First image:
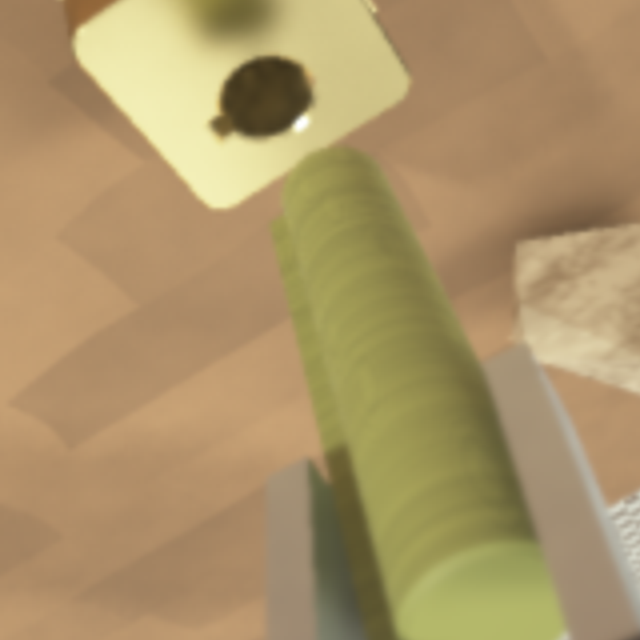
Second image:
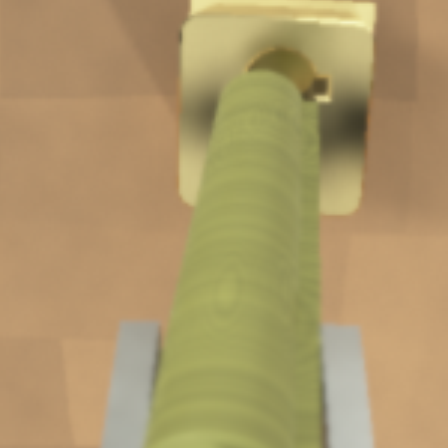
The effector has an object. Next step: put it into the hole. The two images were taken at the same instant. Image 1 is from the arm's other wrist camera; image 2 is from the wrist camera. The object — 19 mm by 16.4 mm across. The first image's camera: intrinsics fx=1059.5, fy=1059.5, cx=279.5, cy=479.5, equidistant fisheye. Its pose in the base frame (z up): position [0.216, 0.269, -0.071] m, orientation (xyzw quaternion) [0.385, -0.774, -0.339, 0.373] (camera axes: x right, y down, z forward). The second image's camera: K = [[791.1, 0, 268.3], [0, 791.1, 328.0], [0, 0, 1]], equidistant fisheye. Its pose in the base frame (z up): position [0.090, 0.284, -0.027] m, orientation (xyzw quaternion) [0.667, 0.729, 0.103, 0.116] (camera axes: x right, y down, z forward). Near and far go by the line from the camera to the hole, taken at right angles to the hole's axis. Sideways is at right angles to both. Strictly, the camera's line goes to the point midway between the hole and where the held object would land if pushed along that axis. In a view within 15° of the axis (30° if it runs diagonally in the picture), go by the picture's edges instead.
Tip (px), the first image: (334, 193)
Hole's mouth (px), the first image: (267, 99)
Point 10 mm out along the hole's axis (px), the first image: (281, 128)
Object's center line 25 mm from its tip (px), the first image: (363, 266)
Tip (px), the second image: (261, 107)
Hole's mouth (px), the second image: (280, 85)
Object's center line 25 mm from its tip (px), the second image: (253, 170)
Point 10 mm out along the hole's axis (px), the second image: (279, 92)
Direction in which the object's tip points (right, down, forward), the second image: [0.05, -0.66, 0.75]
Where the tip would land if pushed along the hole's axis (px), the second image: (268, 81)
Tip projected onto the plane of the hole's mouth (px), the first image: (283, 93)
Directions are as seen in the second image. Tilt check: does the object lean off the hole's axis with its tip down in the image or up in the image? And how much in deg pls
14° up
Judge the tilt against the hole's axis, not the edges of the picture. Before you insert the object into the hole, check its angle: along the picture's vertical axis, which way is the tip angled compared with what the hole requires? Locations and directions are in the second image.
Up
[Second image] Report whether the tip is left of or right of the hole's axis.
Left
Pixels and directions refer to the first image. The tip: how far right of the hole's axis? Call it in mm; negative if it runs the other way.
+3
